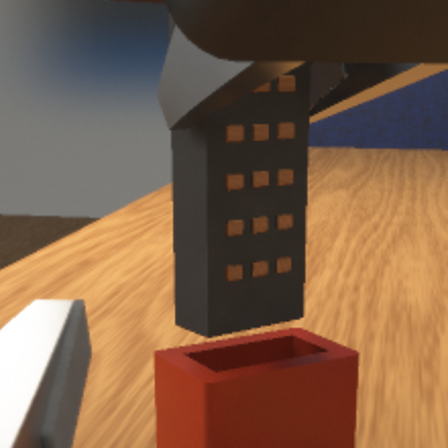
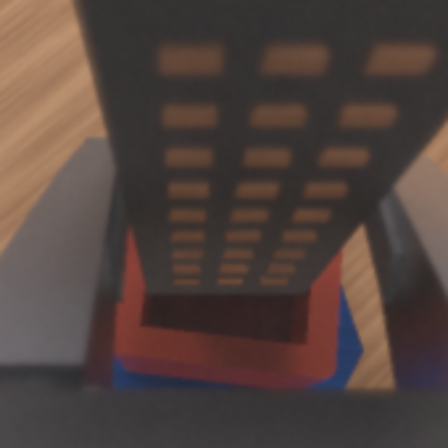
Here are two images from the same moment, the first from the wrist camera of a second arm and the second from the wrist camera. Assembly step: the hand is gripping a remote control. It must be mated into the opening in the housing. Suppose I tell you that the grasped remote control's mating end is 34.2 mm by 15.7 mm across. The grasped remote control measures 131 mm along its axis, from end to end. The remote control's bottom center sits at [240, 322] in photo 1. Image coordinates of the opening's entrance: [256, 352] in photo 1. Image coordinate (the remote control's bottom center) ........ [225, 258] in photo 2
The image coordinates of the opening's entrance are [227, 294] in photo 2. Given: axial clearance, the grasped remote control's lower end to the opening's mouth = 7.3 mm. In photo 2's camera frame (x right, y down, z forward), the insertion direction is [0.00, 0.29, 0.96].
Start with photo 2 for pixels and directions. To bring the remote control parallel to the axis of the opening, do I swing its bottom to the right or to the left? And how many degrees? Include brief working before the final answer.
Bottom at [225, 258]
50 mm back along its center line: [240, 191]
If it were straight, that would be at [240, 191]
The difference has a component of 0.0 px to the left
At about 6.25 px/mm, that's 0.0 / 6.25 = 0.0 mm
Its back end leans asin(0.0 / 50) = 0° that way
=> 0°

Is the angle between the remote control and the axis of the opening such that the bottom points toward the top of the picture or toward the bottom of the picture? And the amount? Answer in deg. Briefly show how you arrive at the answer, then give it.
Bottom at [225, 258]
50 mm back along its center line: [240, 191]
If it were straight, that would be at [240, 191]
The difference has a component of 0.0 px toward the bottom of the picture
At about 5.98 px/mm, that's 0.0 / 5.98 = 0.0 mm
Its back end leans asin(0.0 / 50) = 0° that way
=> 0°

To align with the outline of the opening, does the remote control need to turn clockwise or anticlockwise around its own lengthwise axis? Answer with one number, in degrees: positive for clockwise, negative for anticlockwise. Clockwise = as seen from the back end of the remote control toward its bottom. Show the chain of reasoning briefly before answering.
Across its bottom, its midline runs from [150, 258] to [300, 258]
Matched to the opening, that would run from [151, 249] to [300, 266]
So it's rolled about 7° anticlockwise
=> 7

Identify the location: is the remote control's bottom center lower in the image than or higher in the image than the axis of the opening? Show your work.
Bottom at [225, 258], opening at [227, 294]
Gap along the axis ≈ 7.3 mm
Pushed straight in, it lands at [223, 265]
Its miss has a component of 29.0 px toward the top of the picture
Scale that way ≈ 4.35 px/mm
Offset = 29.0 / 4.35 = 6.7 mm
=> higher

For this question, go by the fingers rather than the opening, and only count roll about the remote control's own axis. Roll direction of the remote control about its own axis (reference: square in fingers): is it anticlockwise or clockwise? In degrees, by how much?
0°
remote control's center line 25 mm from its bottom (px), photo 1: [240, 235]
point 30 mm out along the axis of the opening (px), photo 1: [257, 247]
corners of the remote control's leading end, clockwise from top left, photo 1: [178, 326], [269, 308], [300, 318], [208, 338]
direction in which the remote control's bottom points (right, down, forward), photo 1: [-0.01, 0.95, 0.32]
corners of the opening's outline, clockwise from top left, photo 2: [150, 244], [312, 263], [306, 345], [139, 326]
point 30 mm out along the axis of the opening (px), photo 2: [235, 267]
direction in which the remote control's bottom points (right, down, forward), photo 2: [0.00, 0.29, 0.96]
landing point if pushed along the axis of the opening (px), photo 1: [240, 347]
